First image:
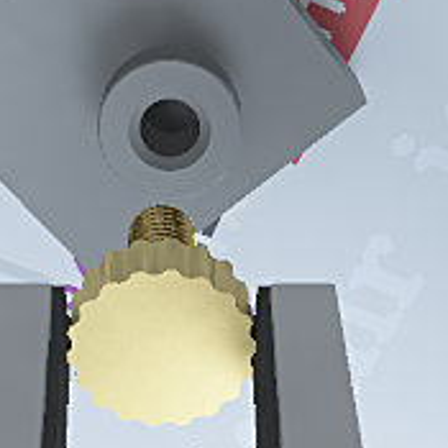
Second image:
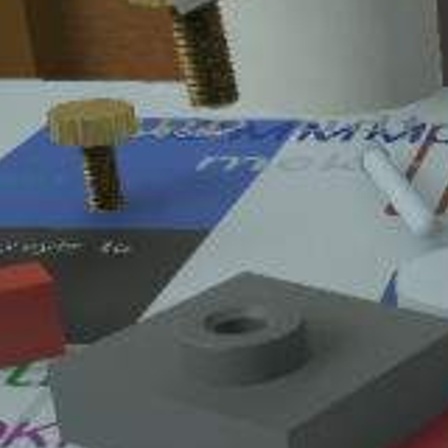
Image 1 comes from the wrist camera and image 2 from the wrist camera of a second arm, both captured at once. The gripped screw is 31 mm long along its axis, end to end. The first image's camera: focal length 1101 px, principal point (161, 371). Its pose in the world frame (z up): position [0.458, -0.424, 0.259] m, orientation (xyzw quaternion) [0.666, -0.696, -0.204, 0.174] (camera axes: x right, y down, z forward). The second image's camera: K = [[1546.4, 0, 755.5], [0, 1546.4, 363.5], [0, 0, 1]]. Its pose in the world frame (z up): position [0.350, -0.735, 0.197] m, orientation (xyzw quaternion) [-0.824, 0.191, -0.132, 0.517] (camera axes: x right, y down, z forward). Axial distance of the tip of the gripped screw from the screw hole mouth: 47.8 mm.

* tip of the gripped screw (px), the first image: (161, 232)
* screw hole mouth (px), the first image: (169, 131)
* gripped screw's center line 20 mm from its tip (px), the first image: (161, 305)
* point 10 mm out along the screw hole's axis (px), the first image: (168, 150)
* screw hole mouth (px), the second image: (240, 319)
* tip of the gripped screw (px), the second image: (215, 102)
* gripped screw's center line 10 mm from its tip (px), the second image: (204, 53)
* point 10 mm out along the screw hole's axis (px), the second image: (234, 276)
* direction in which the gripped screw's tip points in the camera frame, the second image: [0.05, 0.87, 0.49]
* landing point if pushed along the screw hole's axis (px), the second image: (244, 319)
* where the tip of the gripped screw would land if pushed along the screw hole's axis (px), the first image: (169, 127)

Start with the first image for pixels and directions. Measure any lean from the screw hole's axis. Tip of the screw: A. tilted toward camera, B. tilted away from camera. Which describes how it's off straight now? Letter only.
A

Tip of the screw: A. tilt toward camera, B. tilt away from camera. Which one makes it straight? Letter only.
B

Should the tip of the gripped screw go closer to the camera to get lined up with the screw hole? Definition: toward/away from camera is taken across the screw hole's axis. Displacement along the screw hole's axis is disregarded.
no

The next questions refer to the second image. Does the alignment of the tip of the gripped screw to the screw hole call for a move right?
no
